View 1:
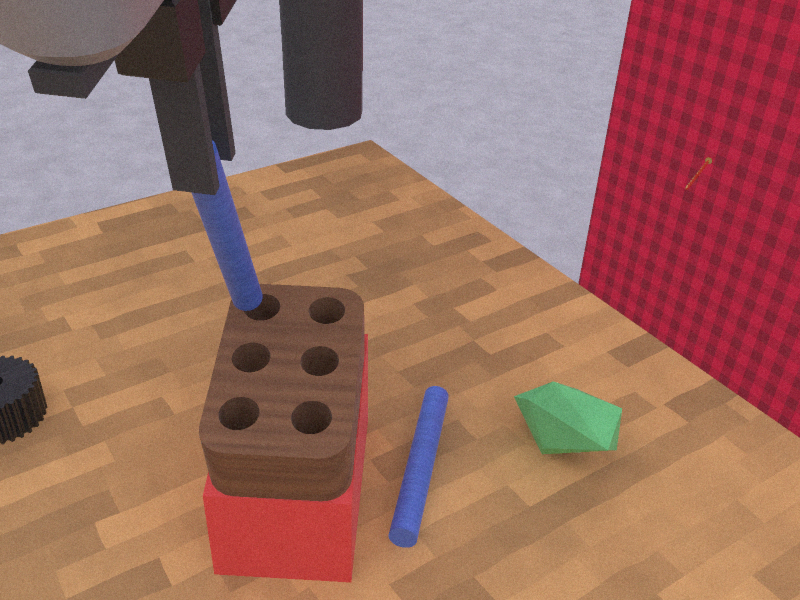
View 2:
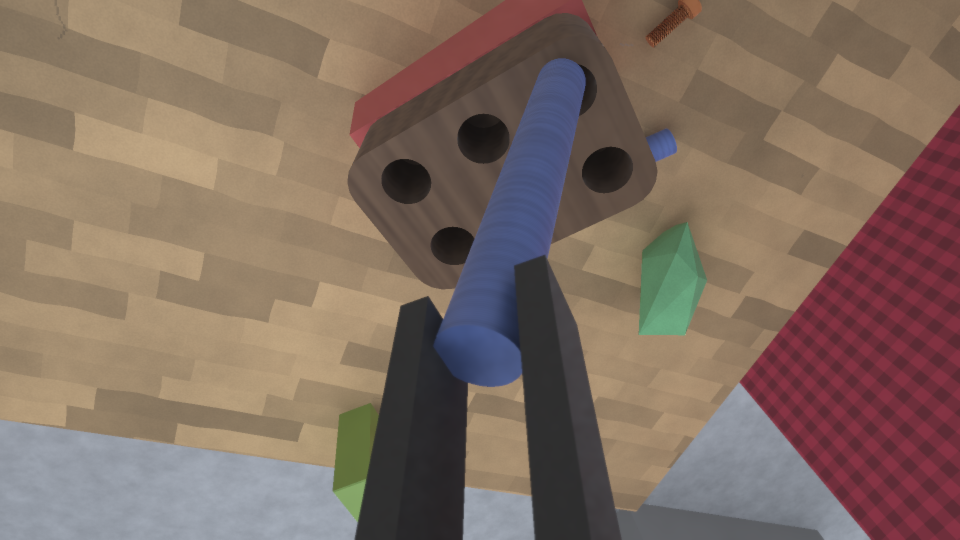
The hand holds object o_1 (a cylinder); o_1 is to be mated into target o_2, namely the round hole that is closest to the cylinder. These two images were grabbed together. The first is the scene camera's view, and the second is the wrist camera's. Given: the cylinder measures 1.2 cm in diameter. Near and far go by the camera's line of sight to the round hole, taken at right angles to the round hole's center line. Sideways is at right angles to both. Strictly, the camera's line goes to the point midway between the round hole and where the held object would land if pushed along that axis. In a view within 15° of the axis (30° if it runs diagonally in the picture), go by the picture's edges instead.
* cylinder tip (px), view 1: [247, 297]
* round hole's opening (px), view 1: [261, 307]
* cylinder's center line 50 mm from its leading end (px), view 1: [222, 225]
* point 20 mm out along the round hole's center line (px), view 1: [257, 271]
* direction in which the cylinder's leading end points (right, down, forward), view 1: [0.03, 0.49, 0.87]
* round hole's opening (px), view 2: [569, 92]
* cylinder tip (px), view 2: [561, 82]
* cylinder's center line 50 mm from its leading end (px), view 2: [528, 190]
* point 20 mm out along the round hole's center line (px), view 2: [579, 119]
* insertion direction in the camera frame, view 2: [0.01, -0.59, 0.81]
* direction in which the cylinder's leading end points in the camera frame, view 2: [0.23, -0.65, 0.73]
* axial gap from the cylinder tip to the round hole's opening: 5.7 mm
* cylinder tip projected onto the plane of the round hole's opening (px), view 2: [558, 75]
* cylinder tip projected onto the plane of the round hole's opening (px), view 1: [248, 307]
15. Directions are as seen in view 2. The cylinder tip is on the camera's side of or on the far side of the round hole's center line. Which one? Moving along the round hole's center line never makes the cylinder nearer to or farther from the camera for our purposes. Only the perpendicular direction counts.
camera's side
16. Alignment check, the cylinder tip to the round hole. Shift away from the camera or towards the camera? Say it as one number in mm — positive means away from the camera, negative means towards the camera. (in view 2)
5.1
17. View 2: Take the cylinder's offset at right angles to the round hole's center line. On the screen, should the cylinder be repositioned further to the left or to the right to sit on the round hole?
It should be repositioned further to the right.
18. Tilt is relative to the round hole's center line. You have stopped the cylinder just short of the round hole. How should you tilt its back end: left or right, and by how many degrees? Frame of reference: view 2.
Right, 14°
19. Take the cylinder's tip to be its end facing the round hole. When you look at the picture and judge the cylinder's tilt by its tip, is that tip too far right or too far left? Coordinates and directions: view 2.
The tip is too far right.
